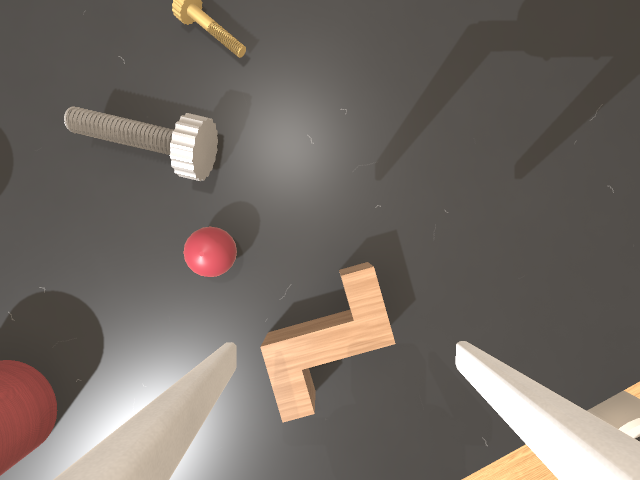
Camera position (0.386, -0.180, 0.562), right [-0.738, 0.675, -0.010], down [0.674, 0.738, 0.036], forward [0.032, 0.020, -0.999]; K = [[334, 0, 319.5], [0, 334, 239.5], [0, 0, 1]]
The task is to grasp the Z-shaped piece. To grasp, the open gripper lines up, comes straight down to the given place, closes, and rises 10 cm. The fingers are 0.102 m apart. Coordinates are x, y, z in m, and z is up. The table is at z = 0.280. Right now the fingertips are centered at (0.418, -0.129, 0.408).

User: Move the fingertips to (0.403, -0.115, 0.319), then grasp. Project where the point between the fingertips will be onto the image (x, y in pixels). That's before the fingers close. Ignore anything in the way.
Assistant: (365, 309)

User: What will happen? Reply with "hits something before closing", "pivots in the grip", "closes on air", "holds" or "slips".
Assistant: closes on air

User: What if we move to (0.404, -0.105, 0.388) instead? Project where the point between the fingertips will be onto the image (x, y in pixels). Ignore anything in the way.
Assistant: (392, 357)

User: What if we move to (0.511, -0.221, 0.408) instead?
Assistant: (65, 344)
